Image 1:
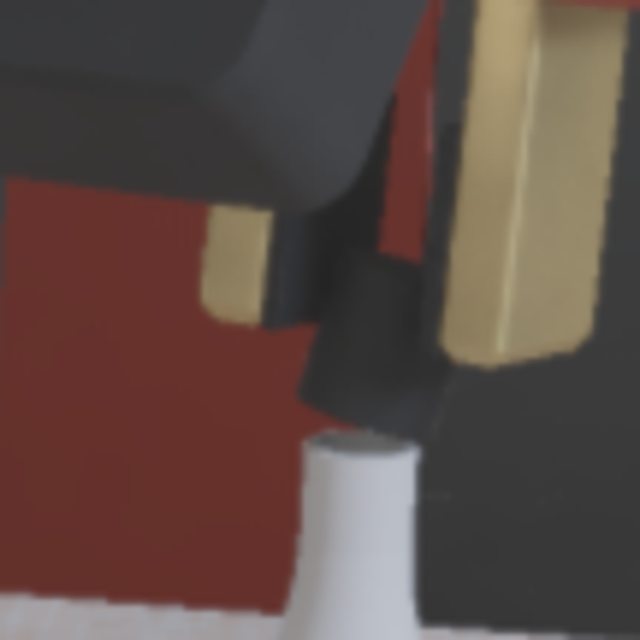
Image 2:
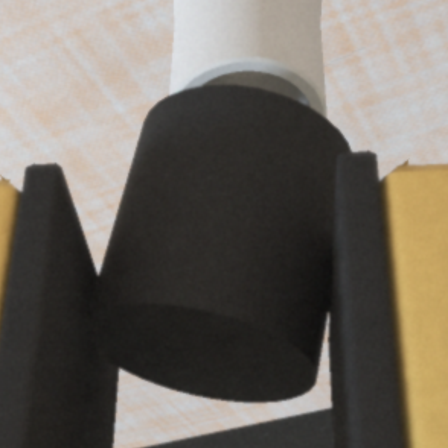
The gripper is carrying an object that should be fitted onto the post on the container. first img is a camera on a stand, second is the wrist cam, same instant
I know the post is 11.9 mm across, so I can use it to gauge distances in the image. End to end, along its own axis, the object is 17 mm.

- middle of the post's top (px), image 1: (361, 443)
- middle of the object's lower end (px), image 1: (363, 417)
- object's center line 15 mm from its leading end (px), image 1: (406, 286)
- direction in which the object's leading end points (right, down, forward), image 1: [-0.30, 0.93, 0.21]
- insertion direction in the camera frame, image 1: [-0.05, 0.96, 0.28]
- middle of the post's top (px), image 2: (247, 120)
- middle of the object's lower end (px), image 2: (246, 149)
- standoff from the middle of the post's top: 3 mm
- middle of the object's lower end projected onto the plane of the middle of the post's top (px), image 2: (246, 120)
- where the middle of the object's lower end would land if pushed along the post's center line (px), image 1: (361, 443)

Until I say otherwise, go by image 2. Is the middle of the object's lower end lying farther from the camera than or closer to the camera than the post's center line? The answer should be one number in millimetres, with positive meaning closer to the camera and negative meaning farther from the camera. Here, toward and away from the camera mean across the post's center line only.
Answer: 0

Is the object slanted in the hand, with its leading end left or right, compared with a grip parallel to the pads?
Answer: right

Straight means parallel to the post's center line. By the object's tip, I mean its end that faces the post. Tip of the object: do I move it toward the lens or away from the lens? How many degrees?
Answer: Away from the lens, 10°
